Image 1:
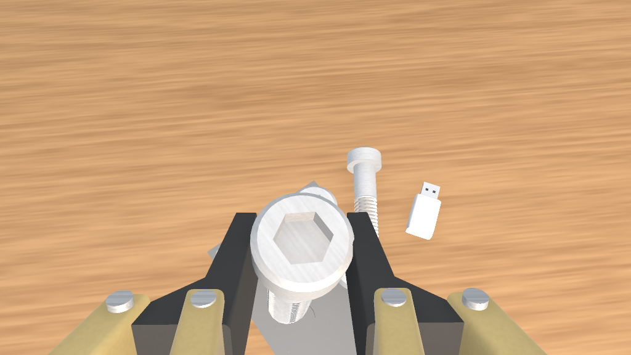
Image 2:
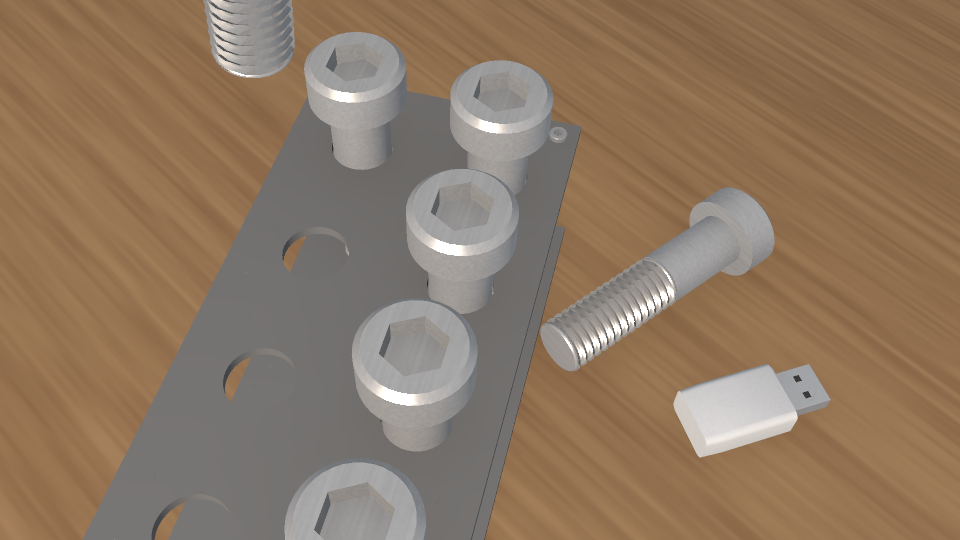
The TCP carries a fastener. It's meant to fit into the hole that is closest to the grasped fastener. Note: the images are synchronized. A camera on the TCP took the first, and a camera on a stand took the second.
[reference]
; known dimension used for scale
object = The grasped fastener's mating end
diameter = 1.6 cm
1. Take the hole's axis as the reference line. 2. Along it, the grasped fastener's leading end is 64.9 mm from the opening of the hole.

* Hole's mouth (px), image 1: [299, 318]
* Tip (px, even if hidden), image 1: [287, 303]
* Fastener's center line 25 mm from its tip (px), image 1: [291, 287]
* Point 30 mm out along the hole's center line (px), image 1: [298, 308]
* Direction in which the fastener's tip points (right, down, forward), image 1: [-0.11, 0.47, 0.88]
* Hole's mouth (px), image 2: [315, 253]
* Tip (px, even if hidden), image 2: [254, 50]
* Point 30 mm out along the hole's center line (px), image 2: [302, 171]
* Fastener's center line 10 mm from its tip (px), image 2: [249, 11]
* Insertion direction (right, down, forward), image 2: [-0.03, 0.59, 0.81]
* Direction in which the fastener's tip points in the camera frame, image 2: [-0.11, 0.54, 0.84]
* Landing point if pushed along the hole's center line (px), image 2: [293, 252]
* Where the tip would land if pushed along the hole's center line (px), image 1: [293, 326]
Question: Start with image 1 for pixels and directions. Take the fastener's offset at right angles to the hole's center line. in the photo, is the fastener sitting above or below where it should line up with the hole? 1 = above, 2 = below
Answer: 2
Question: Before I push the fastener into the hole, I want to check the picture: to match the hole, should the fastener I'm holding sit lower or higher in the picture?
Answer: higher
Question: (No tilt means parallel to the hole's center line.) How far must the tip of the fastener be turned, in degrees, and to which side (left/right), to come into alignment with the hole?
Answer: 5 degrees, right
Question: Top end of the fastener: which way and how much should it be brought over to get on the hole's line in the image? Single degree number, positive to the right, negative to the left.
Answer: -5°
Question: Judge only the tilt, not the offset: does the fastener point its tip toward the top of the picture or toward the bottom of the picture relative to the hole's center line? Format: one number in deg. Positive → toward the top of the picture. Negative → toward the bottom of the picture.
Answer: -1
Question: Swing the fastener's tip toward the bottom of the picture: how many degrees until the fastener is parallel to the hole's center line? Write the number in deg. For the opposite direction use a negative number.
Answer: -1
